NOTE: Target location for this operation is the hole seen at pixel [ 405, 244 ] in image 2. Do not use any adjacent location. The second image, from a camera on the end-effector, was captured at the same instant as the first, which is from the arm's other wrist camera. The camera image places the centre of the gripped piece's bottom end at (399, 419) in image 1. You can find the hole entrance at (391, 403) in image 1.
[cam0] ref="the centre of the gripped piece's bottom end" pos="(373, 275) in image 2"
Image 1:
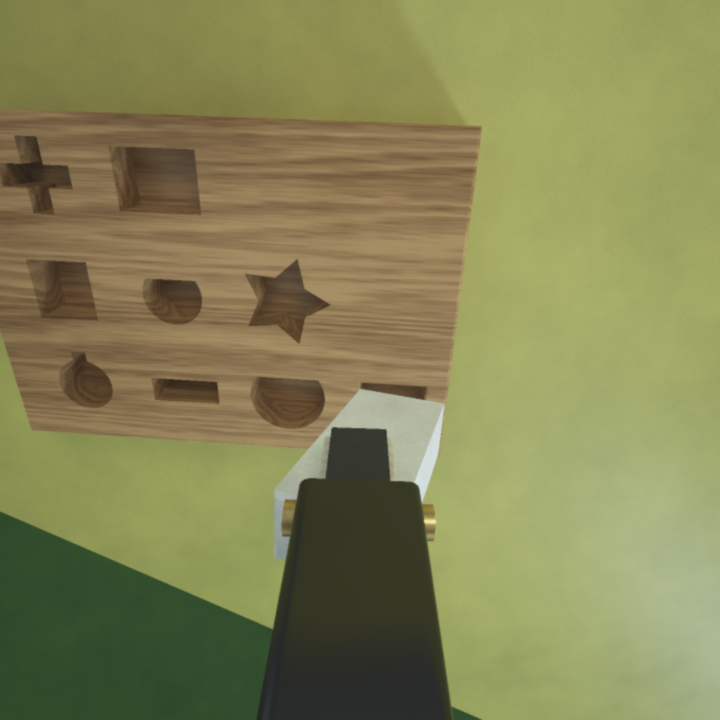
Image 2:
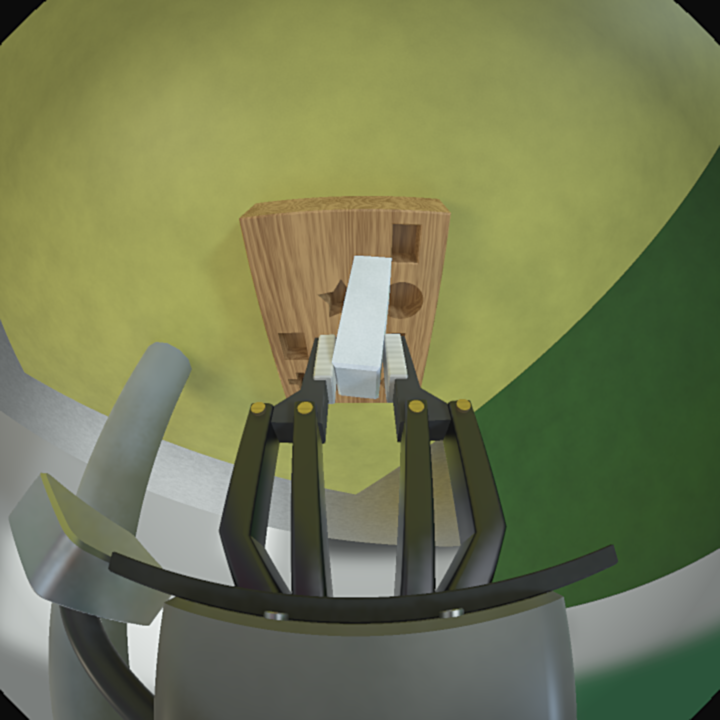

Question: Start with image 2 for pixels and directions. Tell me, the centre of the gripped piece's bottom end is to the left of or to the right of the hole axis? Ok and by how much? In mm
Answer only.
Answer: 20.8 mm left
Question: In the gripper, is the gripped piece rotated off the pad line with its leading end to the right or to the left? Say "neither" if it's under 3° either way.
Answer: right
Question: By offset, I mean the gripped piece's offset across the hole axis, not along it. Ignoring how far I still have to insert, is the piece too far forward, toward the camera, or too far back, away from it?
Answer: It's too far forward.
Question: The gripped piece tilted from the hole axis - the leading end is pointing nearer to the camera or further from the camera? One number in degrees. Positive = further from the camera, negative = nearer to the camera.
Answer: -13
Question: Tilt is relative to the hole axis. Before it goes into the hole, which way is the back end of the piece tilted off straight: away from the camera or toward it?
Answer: The back end is tilted 13° away from the camera.
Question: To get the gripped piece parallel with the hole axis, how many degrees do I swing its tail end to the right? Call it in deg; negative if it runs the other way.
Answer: 9
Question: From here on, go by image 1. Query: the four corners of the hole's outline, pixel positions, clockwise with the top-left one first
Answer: (360, 383), (425, 387), (421, 423), (358, 419)
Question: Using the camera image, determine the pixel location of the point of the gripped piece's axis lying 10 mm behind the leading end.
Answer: (392, 433)
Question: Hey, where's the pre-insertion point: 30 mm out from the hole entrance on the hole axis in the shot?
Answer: (390, 446)
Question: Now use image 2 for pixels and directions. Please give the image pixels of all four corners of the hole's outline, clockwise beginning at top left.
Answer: (392, 224), (421, 225), (417, 263), (391, 262)
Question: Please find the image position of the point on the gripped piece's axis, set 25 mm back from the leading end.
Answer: (367, 313)
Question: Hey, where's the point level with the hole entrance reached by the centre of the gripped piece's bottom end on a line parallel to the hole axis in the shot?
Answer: (371, 241)
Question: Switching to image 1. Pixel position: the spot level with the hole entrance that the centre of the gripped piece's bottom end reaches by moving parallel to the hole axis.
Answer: (399, 357)
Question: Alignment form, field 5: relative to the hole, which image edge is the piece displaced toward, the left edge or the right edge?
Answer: Right edge
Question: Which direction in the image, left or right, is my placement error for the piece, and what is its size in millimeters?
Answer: Right, 3.0 mm
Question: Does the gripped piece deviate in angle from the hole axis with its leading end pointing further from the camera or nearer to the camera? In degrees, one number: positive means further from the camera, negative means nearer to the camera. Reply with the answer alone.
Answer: 8
